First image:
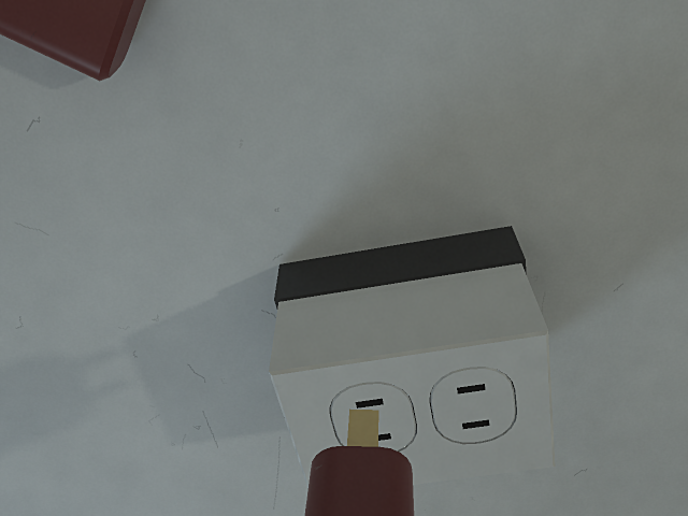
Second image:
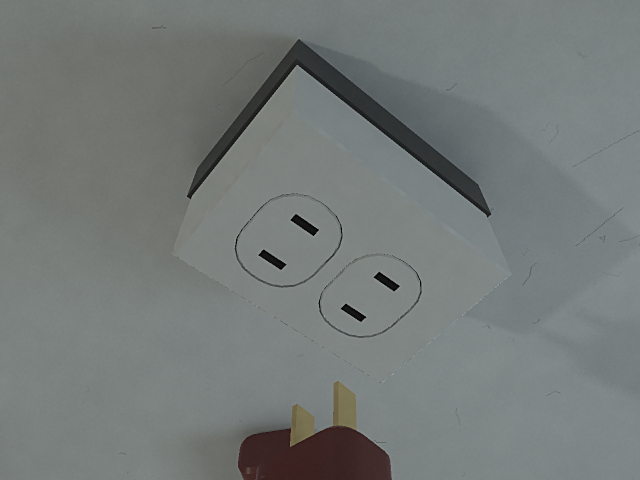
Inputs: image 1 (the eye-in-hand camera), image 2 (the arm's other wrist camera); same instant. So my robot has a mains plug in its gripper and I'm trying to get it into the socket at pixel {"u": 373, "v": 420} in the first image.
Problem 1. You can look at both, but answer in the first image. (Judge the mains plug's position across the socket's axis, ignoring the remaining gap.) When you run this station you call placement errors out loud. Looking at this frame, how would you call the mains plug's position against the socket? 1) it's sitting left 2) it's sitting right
1
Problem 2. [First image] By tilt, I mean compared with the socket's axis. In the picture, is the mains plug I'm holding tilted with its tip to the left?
No
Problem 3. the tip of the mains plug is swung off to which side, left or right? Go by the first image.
right
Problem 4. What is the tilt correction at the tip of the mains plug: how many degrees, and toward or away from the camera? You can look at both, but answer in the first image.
4° toward the camera
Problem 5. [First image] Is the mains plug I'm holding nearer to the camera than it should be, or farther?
It's nearer than it should be.
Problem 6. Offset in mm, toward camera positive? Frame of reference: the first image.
18.0 mm
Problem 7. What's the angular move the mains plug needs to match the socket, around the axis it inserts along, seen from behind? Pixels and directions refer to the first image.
10 degrees counterclockwise
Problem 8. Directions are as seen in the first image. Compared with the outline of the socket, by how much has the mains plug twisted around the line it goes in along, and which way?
Clockwise, 10°.
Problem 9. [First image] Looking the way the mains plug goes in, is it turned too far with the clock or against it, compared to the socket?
With it
